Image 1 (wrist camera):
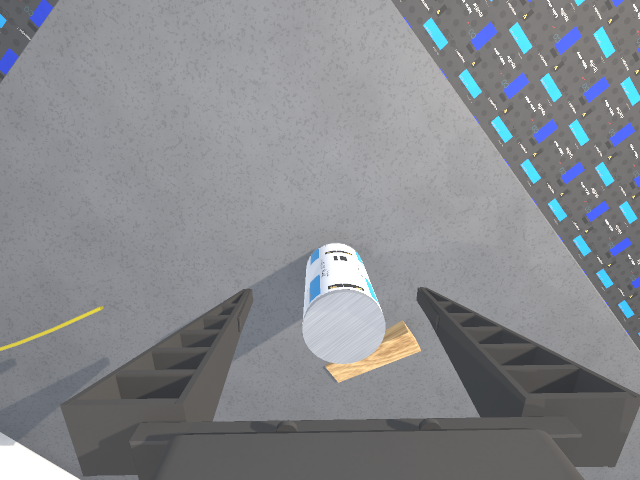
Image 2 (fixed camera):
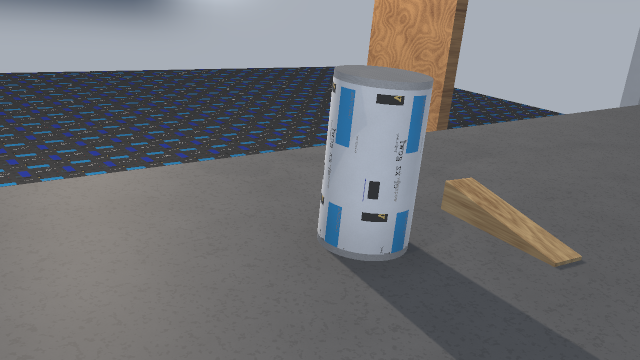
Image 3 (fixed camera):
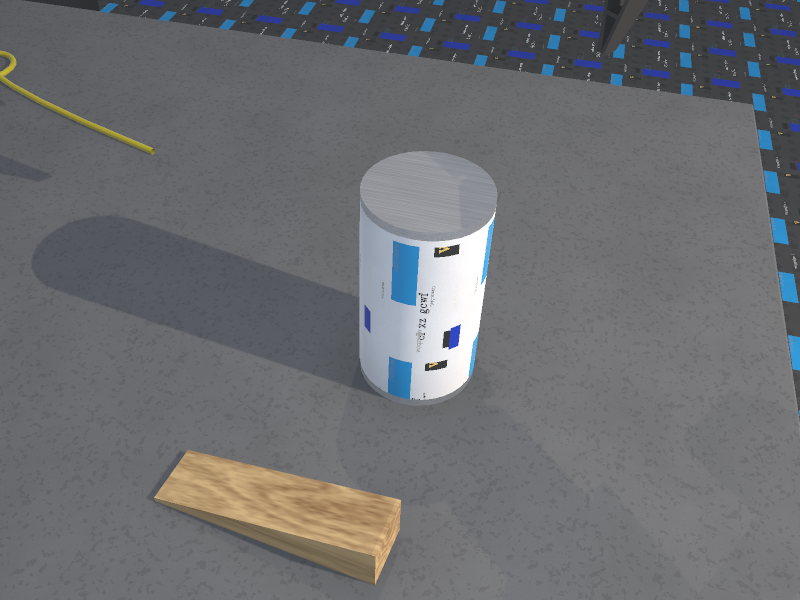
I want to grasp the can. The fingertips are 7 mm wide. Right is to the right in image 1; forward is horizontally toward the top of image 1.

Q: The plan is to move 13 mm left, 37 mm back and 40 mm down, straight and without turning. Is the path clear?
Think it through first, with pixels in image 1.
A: Path of the gripper's tip: (335, 294) to (311, 315)
Height above the table: 190 mm to 150 mm
Nothing is in the way.
Answer: Yes

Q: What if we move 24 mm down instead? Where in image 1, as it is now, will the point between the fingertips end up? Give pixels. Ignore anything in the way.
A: (332, 275)

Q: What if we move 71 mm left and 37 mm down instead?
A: (217, 266)
